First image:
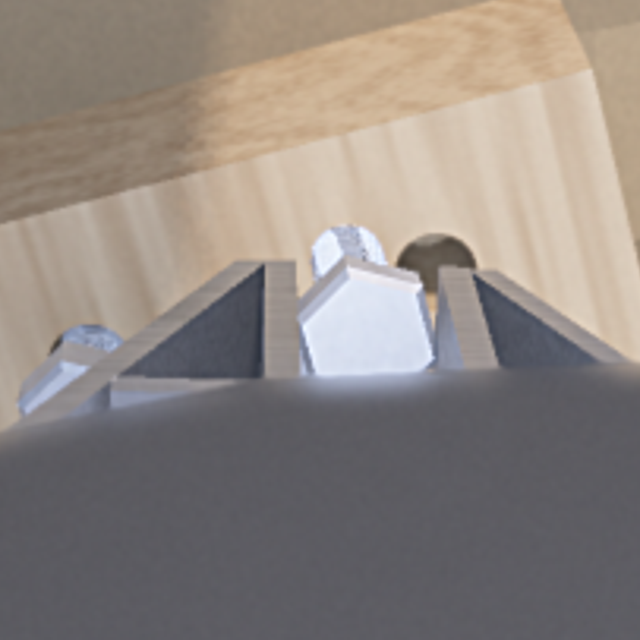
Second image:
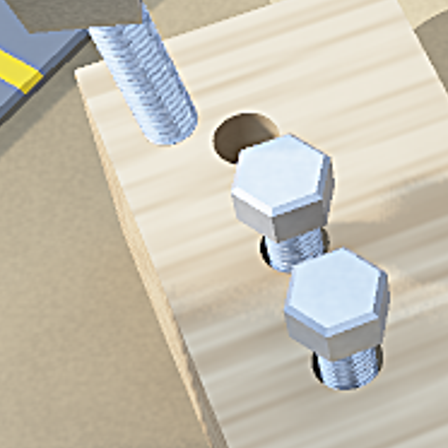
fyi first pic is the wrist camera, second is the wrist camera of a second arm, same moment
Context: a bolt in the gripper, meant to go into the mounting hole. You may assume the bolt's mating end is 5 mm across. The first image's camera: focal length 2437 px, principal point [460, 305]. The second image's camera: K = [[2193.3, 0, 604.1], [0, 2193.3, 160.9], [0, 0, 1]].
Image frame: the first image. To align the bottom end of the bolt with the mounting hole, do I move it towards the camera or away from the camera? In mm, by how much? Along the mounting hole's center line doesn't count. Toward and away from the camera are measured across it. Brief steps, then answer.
The first image: tip at [346, 259], mounting hole at [436, 272]
The second image: tip at [171, 124], mounting hole at [246, 138]
Let g be the gap along the axis, d the offset away from the first image's camera, and s the offset to the right in the first image
s ≈ -6.2 mm
In the first image it looks -2.0 mm out along the axis: 0.35 g + 0.94 d + 0.05 s = -2.0
In the second image it looks 2.5 mm out along the axis: 0.63 g + 0.03 d + 0.78 s = 2.5
Solving: g = 11.9 mm, d = -6.2 mm
Final answer: Away, 6.2 mm

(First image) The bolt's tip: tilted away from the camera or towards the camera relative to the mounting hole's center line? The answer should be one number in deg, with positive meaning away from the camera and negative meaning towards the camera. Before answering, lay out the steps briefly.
Tip at [346, 259]
20 mm back along its center line: [362, 320]
If it were straight, that would be at [355, 370]
The difference has a component of 46.5 px towards the camera
At about 15.42 px/mm, that's 46.5 / 15.42 = 3.0 mm
Its back end leans asin(3.0 / 20) = 9° that way, so its tip points away from the camera
Final answer: +9
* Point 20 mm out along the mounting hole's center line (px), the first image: [455, 375]
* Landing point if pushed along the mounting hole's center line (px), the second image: [192, 206]
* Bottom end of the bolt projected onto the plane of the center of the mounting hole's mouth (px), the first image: [342, 204]
